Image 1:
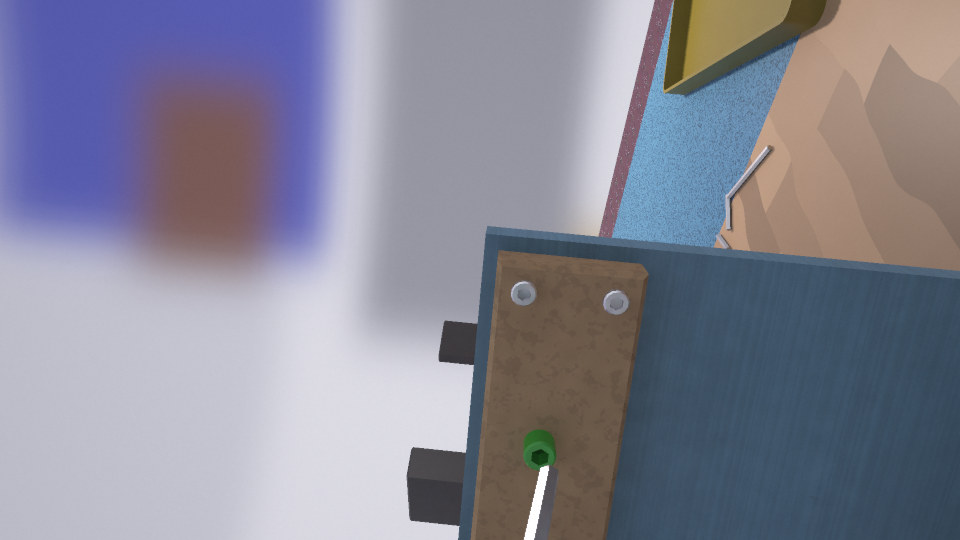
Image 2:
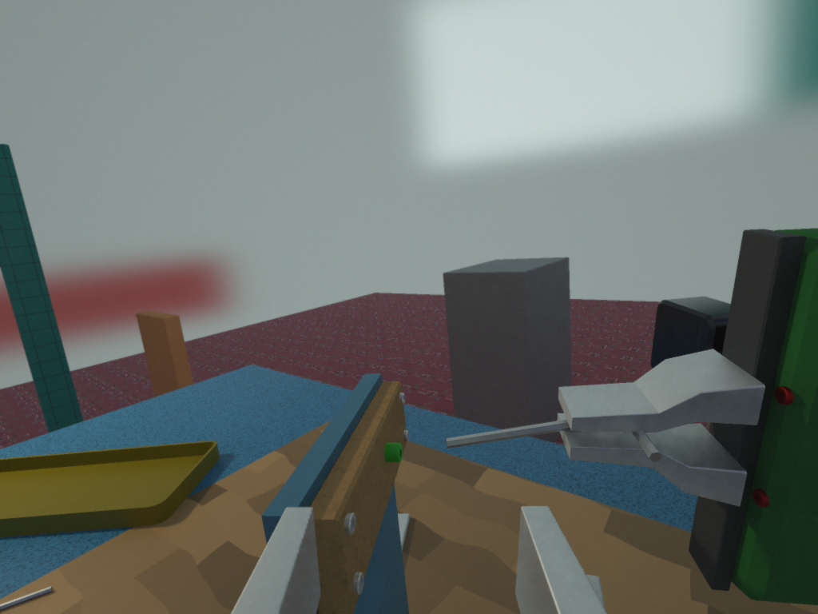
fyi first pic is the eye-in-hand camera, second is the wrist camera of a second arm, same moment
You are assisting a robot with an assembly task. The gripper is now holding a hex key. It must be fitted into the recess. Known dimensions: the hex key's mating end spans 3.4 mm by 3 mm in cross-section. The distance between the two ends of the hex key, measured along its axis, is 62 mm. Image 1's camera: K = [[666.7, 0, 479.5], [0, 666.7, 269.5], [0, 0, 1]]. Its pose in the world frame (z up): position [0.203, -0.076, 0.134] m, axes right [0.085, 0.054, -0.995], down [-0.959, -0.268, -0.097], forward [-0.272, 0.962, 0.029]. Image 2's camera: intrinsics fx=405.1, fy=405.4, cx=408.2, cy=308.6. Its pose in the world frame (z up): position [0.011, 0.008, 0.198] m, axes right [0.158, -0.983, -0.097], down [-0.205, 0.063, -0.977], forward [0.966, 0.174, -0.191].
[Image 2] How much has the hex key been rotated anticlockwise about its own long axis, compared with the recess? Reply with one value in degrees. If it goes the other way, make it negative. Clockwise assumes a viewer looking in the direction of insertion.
+6
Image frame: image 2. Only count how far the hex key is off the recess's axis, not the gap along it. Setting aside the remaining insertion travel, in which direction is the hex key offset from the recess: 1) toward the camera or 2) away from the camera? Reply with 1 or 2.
2
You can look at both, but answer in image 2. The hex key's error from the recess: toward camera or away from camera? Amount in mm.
Away from camera, 5.8 mm.
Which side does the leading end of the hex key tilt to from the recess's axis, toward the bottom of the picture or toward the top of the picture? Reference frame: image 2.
Down
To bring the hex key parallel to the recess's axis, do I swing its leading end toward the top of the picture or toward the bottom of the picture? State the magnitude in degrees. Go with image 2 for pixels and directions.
Up, 8°
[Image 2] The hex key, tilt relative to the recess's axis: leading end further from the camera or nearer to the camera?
Further
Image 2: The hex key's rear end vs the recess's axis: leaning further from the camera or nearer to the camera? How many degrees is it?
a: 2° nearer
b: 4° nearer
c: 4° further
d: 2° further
b
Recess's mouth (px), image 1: [539, 457]
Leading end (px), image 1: [549, 472]
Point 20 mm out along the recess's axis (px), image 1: [543, 523]
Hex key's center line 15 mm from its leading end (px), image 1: [538, 527]
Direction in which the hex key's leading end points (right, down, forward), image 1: [0.21, -0.24, 0.95]
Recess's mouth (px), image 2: [400, 452]
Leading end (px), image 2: [447, 443]
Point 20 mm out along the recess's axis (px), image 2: [459, 452]
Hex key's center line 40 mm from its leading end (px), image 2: [563, 425]
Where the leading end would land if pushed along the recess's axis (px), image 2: [404, 443]
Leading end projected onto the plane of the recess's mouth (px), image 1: [545, 427]
